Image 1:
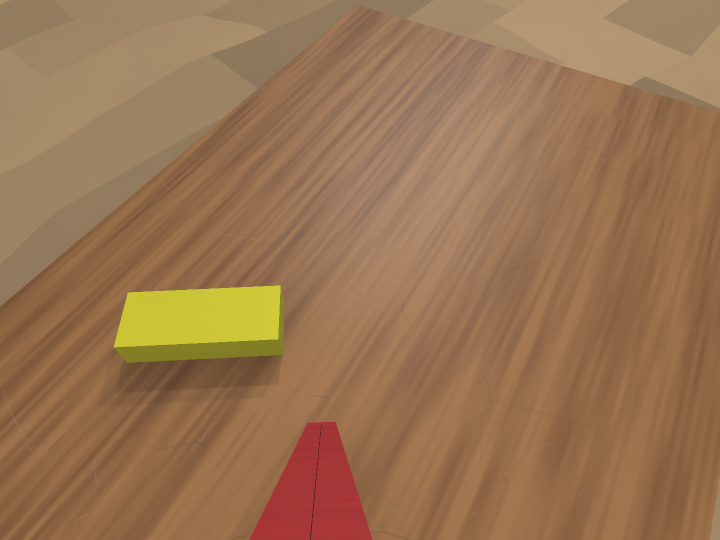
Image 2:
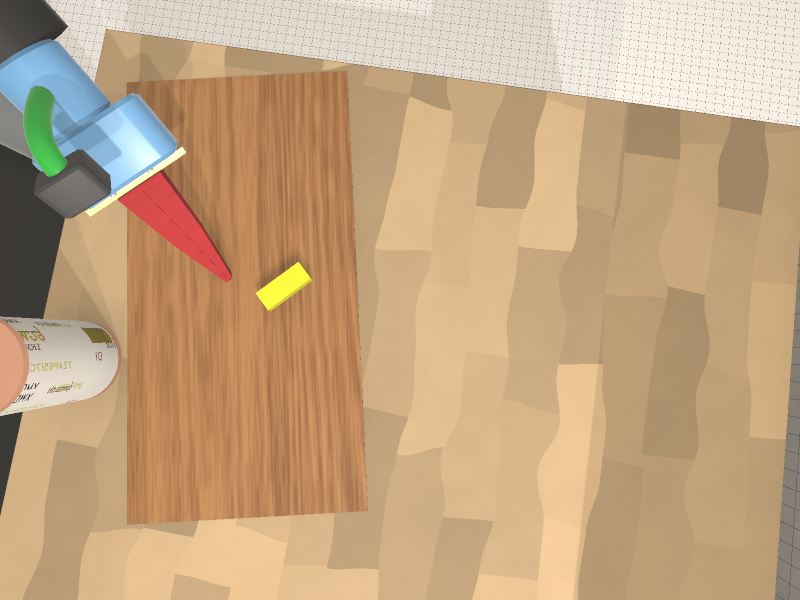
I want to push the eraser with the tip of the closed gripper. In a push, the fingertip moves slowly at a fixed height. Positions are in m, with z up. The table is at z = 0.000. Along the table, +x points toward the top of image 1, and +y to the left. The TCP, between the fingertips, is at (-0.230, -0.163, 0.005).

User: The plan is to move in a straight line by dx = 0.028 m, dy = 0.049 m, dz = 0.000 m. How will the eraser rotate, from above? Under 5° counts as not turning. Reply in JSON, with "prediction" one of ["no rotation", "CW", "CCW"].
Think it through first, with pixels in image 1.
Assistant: The push goes from (322, 436) to (172, 346).
In image 1, it goes mostly left.
The center of mass is at (205, 323).
The push's line passes below the center of mass.
Pushing left, below the center of mass, turns it clockwise.
Answer: {"prediction": "CW"}
